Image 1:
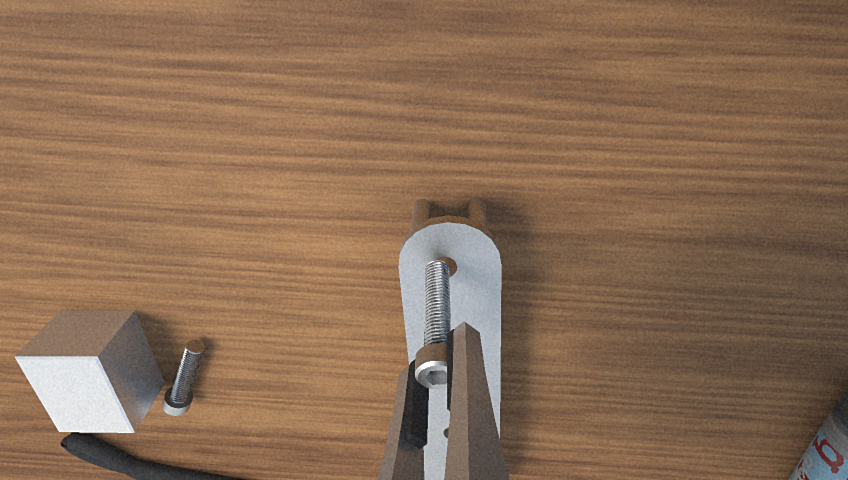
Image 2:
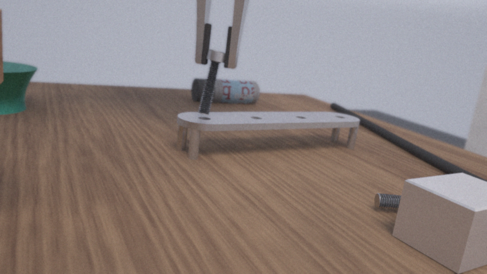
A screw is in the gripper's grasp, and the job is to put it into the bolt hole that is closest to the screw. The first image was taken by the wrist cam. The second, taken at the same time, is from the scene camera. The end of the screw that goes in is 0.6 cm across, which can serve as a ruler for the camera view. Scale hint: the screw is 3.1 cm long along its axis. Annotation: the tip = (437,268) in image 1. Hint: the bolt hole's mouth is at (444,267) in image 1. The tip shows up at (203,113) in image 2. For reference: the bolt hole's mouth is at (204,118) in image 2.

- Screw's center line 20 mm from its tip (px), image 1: (437,332)
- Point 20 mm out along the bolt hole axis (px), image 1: (442,320)
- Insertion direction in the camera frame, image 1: [0.06, -0.51, 0.86]
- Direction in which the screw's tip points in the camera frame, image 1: [0.02, -0.63, 0.78]
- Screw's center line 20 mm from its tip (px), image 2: (212,74)
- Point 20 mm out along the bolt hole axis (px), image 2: (208,78)
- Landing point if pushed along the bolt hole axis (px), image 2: (203,119)
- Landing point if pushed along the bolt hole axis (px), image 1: (437,262)
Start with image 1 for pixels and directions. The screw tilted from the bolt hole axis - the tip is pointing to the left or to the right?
Left
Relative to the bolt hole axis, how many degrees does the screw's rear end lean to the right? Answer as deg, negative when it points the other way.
2
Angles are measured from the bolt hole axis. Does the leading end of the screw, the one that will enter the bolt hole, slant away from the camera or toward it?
toward
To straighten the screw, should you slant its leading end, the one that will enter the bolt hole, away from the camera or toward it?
away
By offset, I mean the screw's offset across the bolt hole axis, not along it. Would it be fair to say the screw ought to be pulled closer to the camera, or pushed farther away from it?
pushed
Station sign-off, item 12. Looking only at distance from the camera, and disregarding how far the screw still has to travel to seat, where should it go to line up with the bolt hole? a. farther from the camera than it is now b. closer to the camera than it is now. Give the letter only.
a
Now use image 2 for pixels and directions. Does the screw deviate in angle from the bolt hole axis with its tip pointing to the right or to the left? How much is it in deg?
7° left
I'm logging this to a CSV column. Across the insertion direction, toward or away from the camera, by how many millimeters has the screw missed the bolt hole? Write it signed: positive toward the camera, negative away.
2.2
